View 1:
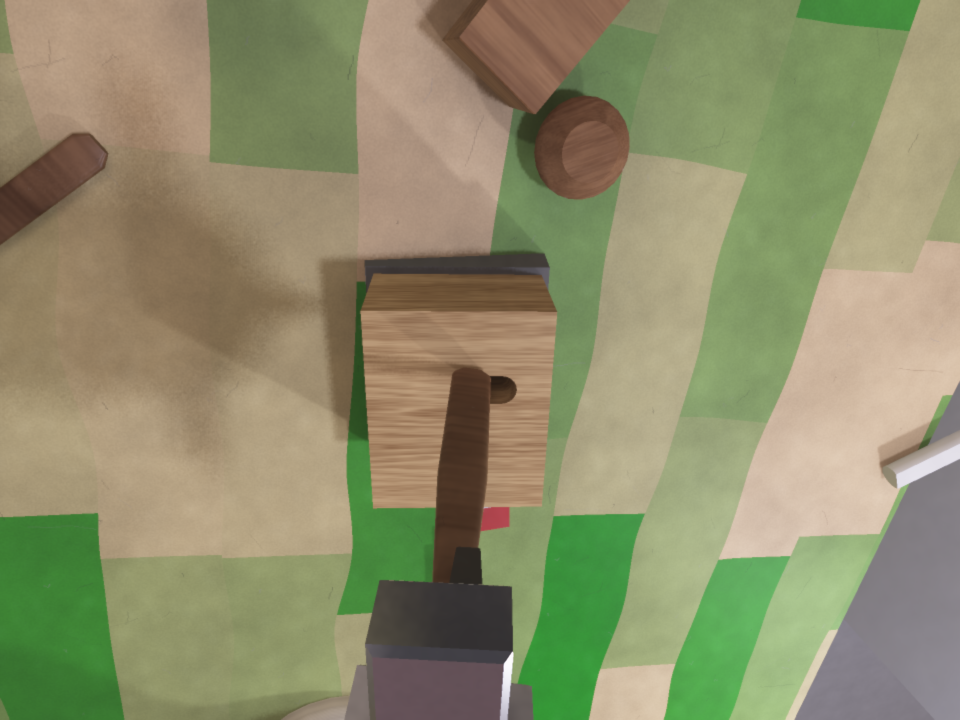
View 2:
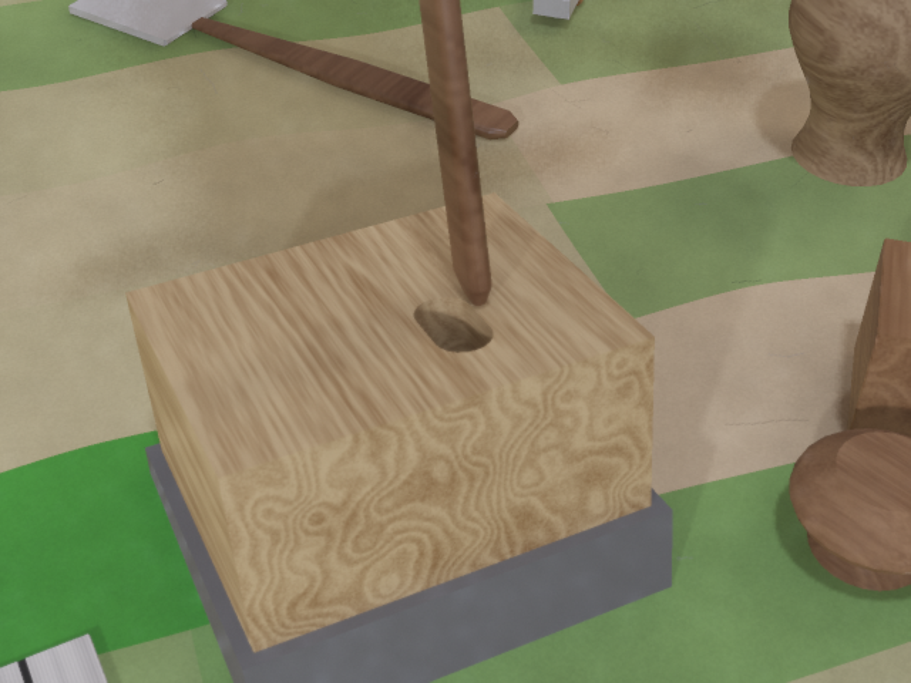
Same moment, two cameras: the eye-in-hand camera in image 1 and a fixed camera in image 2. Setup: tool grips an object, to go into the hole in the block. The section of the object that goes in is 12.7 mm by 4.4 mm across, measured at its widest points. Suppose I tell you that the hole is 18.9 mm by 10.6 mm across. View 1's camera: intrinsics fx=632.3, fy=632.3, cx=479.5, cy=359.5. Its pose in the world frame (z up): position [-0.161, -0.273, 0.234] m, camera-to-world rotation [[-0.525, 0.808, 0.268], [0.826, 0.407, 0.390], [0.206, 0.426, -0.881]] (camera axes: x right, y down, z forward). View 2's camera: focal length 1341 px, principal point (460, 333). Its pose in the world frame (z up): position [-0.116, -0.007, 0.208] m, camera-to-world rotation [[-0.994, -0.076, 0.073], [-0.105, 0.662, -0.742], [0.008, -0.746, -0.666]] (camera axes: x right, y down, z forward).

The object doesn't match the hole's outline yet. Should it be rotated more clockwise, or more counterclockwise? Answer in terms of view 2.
It should be rotated more counterclockwise.
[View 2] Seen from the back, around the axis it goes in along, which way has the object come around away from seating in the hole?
Clockwise
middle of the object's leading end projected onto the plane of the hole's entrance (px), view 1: (471, 371)
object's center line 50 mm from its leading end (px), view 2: (442, 27)
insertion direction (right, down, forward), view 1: [-0.04, -0.43, 0.90]
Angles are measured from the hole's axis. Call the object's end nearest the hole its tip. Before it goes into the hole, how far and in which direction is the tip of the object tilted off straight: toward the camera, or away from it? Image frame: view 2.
3° toward the camera
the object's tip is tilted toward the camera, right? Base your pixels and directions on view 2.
yes
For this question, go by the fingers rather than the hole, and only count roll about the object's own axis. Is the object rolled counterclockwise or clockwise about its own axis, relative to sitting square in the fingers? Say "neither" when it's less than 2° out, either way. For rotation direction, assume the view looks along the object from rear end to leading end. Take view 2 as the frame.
clockwise
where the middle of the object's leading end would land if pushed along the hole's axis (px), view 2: (474, 298)
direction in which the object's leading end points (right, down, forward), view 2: [0.11, 0.86, 0.50]
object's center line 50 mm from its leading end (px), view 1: (463, 461)
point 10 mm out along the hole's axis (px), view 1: (490, 404)
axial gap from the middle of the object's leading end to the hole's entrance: 0.4 mm
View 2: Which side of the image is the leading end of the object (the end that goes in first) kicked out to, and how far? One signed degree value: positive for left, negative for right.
-3°
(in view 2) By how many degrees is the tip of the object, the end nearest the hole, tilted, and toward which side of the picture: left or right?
3° to the right
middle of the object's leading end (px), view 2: (474, 296)
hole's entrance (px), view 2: (452, 324)
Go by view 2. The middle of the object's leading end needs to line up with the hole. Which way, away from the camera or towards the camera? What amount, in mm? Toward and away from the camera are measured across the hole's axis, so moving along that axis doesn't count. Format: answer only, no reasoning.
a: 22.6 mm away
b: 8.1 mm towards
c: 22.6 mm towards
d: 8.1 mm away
b
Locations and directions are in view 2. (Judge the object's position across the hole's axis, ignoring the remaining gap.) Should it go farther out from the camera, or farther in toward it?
Farther in toward the camera, 8.1 mm.
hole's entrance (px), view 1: (488, 390)
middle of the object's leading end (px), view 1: (471, 372)
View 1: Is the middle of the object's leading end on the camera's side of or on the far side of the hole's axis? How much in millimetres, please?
camera's side, 7.6 mm
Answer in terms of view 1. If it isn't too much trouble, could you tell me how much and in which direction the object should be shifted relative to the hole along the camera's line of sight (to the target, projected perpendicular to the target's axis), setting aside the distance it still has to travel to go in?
7.6 mm away from the camera
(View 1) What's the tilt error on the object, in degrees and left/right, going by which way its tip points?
4° right
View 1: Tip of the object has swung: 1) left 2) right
2
